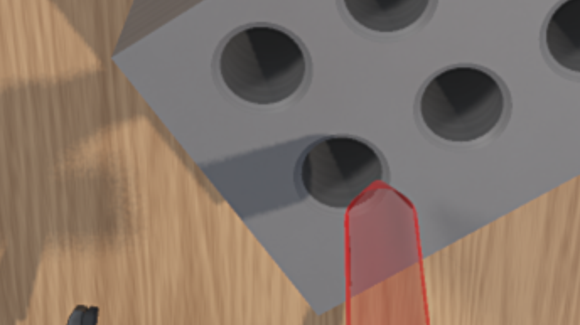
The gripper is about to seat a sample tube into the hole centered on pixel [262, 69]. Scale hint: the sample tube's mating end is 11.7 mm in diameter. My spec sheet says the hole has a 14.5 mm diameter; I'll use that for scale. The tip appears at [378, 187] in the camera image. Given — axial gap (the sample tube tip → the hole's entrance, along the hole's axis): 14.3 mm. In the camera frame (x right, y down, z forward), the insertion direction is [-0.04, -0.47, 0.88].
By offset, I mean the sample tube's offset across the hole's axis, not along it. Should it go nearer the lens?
Yes

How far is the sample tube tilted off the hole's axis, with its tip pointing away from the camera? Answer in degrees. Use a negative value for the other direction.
0

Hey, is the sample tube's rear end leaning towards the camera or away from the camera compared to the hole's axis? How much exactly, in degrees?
0 degrees

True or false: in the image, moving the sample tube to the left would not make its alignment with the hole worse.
True

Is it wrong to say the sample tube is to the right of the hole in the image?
No
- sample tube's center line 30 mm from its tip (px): [385, 290]
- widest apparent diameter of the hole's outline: 86 px
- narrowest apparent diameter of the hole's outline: 77 px
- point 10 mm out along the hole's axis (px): [259, 94]
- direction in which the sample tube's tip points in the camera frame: [-0.04, -0.47, 0.88]
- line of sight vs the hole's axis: 24 degrees
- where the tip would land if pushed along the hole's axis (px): [376, 147]
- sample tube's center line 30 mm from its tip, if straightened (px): [385, 290]
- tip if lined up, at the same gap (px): [257, 106]
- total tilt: 0 degrees
